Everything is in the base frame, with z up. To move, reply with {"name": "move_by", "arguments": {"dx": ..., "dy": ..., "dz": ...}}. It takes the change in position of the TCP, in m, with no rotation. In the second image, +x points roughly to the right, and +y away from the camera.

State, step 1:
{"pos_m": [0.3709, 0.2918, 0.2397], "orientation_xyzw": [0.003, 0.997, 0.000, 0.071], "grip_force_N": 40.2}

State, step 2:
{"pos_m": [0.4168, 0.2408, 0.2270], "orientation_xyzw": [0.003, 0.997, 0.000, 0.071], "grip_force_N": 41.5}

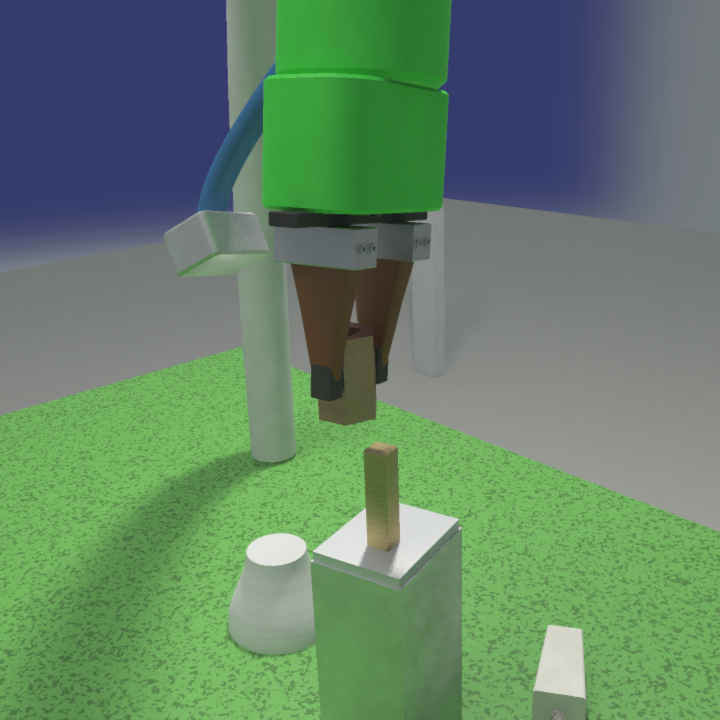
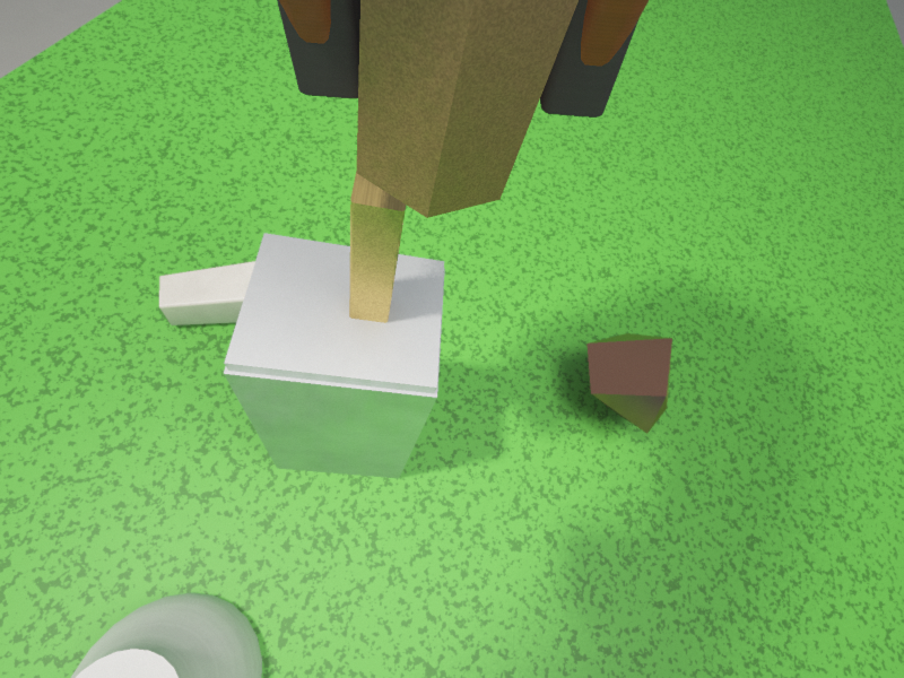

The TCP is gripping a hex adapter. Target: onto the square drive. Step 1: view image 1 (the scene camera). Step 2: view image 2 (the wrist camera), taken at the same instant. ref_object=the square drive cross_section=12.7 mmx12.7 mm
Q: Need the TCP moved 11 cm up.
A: {"name": "move_by", "arguments": {"dx": 0.0000, "dy": 0.0000, "dz": 0.1100}}

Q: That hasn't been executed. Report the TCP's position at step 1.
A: [0.3709, 0.2918, 0.2397]

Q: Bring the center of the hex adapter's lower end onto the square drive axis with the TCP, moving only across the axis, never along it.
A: {"name": "move_by", "arguments": {"dx": -0.0097, "dy": 0.0114, "dz": 0.0000}}
